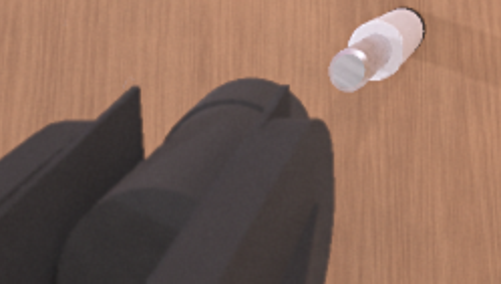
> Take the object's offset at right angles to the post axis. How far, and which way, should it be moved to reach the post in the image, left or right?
1.9 mm right
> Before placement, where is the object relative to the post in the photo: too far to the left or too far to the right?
It's too far to the left.
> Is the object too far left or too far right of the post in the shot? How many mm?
Left, 1.9 mm
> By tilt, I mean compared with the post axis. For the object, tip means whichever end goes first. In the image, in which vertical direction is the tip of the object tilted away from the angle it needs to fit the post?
Up
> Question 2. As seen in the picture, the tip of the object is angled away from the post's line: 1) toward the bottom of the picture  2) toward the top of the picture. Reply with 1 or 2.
2
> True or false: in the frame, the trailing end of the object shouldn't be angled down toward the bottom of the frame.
True
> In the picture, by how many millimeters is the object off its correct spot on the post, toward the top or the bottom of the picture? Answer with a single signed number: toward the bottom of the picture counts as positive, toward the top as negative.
+1.1 mm
